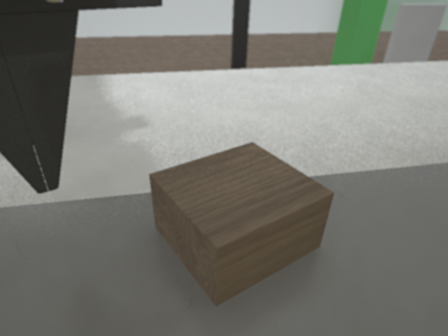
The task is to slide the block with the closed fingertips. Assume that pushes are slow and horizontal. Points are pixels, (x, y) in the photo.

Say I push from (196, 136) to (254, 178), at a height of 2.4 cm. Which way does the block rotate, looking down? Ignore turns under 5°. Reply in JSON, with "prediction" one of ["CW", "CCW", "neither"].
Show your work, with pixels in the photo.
In the photo, it goes mostly right.
The center of mass is at (236, 211). Projected to the push's height, it's at (237, 200).
The push's line passes above the center of mass.
Pushing right, above the center of mass, turns it clockwise.
Answer: {"prediction": "CW"}
